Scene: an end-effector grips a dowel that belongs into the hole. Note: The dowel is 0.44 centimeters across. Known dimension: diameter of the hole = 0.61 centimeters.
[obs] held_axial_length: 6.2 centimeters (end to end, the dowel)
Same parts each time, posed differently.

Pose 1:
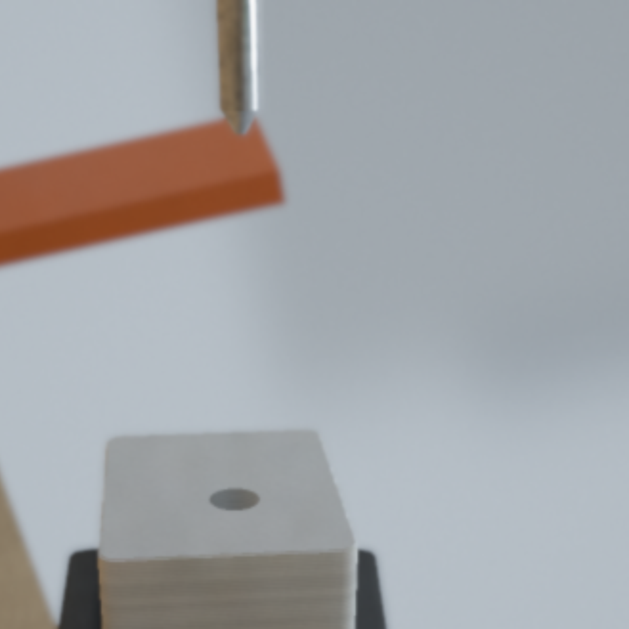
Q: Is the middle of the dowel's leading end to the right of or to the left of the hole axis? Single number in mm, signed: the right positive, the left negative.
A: 1.0

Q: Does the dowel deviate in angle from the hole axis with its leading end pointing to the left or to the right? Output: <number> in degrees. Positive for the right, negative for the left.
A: 1

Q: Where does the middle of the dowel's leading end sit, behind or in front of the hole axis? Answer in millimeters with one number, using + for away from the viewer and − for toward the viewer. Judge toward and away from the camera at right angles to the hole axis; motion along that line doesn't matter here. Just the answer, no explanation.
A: 1.5

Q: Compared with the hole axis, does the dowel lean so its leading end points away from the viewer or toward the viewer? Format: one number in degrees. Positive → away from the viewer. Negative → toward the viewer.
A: -2

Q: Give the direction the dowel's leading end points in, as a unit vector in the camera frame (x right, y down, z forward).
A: [0.02, 0.93, 0.37]

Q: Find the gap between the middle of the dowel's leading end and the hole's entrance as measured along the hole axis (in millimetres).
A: 43.1

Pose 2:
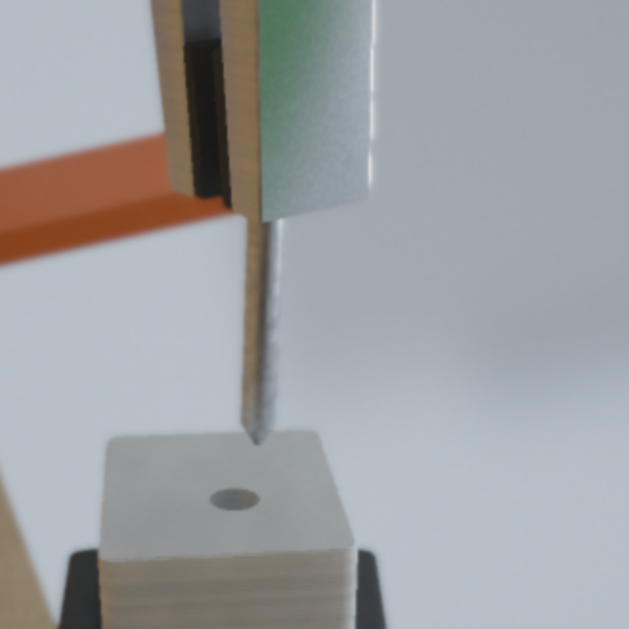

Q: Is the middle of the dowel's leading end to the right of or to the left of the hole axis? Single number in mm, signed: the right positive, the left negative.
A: 2.8

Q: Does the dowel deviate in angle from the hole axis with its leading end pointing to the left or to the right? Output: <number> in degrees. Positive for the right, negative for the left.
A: -2

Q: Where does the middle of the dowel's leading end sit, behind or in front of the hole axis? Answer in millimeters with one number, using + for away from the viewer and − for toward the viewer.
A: 1.5

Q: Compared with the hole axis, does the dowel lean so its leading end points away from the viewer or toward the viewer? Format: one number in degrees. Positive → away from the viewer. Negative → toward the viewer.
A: -1

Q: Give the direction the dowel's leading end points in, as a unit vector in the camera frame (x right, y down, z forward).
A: [-0.04, 0.93, 0.38]

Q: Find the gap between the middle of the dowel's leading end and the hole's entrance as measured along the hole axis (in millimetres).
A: 6.6

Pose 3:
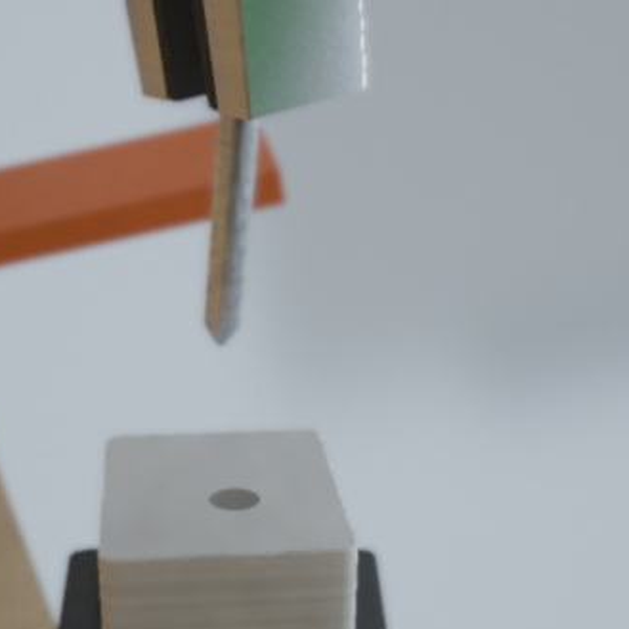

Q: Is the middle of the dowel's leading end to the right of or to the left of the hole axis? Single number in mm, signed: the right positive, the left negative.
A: -1.5

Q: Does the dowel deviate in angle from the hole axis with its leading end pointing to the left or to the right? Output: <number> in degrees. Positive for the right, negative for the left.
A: -5

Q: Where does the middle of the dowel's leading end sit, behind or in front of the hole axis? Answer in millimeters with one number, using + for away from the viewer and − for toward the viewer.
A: 3.9

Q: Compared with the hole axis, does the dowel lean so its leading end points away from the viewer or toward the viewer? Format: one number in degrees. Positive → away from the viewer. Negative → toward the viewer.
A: 8

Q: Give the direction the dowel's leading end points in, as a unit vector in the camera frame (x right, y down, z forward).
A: [-0.10, 0.85, 0.52]

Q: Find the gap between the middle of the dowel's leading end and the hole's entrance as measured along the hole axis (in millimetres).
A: 18.4

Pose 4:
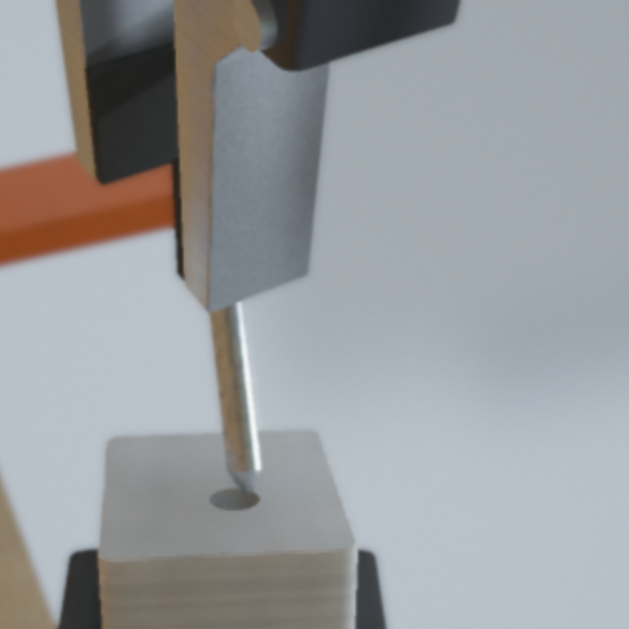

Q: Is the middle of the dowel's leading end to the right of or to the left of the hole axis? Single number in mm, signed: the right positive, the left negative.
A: 1.5

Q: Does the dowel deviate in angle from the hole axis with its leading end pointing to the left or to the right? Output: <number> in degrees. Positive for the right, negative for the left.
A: 6

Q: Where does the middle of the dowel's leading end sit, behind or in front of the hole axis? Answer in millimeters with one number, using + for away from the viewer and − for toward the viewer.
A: 1.0

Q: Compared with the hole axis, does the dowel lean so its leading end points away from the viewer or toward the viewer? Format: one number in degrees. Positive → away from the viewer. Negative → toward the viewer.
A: -24

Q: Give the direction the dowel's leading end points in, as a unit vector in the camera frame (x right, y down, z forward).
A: [0.11, 0.99, 0.00]

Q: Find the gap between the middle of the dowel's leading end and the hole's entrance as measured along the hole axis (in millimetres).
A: 0.4

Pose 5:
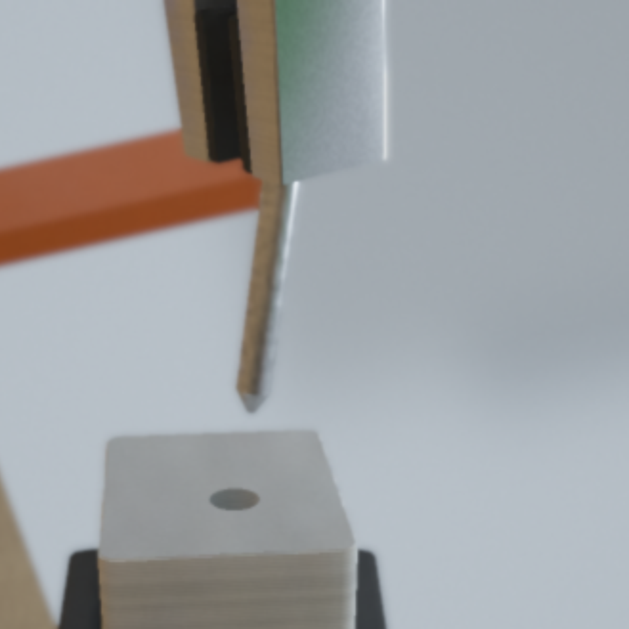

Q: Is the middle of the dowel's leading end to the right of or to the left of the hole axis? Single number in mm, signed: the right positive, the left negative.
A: 2.0

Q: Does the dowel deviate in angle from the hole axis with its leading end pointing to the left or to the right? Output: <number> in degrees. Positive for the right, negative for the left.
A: -8

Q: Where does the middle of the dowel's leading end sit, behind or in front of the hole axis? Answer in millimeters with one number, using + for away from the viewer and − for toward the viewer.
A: 2.0

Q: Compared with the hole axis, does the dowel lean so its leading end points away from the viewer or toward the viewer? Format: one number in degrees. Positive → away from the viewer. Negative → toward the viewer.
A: -10

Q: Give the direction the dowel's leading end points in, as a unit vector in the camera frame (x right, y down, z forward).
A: [-0.13, 0.96, 0.23]

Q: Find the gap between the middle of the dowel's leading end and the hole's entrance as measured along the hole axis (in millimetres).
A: 10.5

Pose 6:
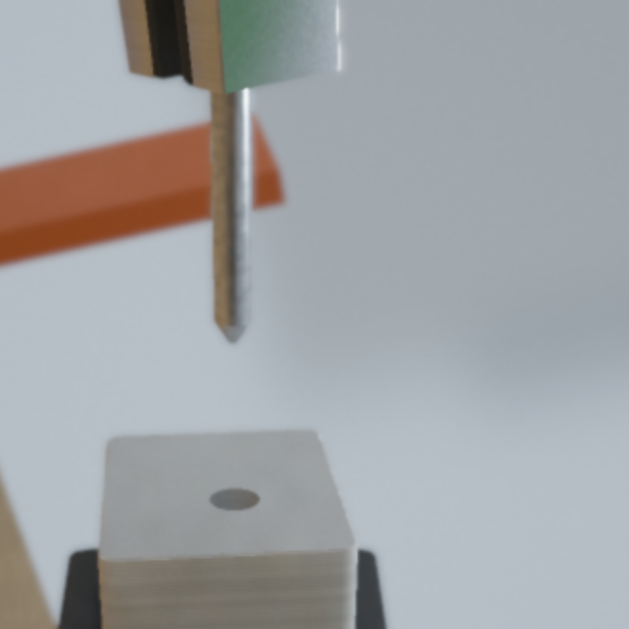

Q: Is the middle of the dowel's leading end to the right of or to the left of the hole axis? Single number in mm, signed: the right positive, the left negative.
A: 0.0

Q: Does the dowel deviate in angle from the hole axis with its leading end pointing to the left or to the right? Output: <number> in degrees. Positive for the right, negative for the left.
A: 0

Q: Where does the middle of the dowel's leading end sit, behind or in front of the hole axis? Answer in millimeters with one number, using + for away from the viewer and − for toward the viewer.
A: 0.0

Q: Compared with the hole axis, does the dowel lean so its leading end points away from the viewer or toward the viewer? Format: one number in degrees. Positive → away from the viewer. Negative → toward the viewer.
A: 0

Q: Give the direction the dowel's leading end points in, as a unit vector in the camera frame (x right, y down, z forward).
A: [0.00, 0.92, 0.40]

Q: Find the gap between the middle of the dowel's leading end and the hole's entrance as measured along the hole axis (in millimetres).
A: 19.9

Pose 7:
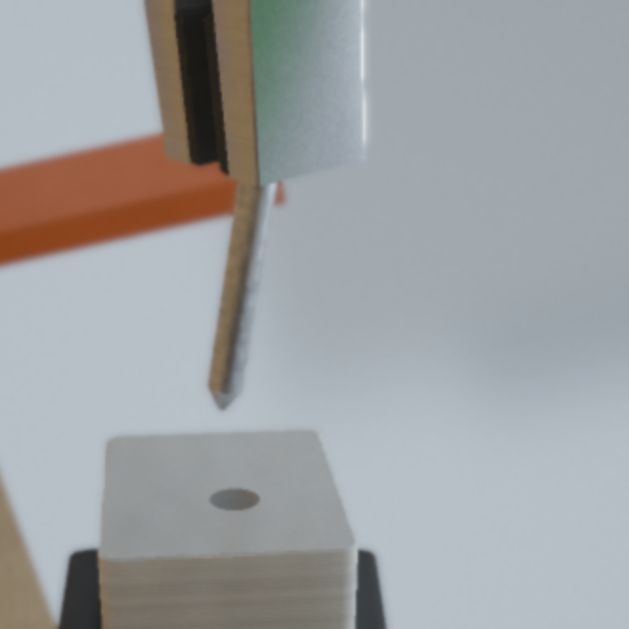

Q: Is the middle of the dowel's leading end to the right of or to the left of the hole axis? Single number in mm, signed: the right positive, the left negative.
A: -1.4

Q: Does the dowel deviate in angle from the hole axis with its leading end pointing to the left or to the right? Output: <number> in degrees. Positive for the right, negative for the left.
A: -9

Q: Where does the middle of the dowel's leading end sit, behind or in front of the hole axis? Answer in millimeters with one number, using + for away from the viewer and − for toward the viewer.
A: 3.2

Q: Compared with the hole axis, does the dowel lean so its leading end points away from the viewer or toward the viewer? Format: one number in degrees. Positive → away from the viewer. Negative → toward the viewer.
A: -5

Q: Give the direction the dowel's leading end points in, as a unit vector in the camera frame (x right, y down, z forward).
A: [-0.16, 0.94, 0.31]

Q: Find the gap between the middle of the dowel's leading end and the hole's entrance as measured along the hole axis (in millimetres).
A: 10.4

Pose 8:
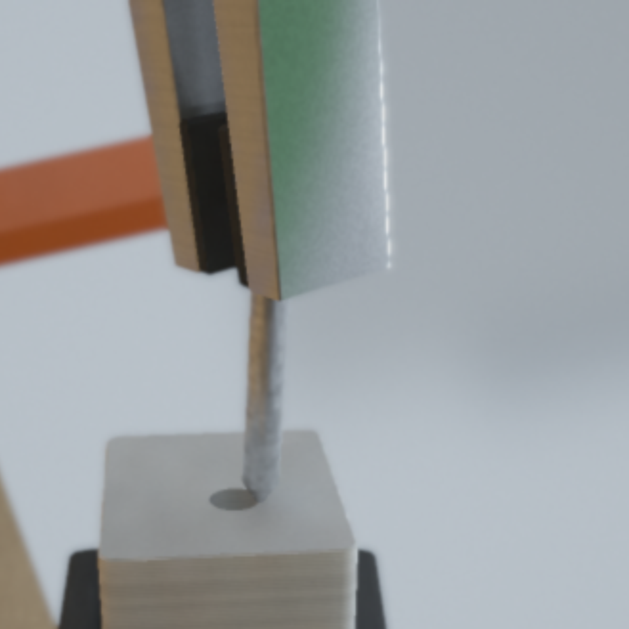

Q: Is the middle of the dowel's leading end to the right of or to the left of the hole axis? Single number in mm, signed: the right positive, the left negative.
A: 3.0

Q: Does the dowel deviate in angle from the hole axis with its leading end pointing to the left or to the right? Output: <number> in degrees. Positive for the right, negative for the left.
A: -2

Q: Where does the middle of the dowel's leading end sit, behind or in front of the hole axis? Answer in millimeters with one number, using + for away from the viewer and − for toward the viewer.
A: -0.7

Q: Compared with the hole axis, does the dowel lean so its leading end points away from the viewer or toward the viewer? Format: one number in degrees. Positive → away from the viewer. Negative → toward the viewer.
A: 4

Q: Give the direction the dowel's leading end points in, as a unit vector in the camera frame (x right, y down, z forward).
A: [-0.05, 0.88, 0.47]

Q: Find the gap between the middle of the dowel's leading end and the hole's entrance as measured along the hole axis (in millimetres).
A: 0.2
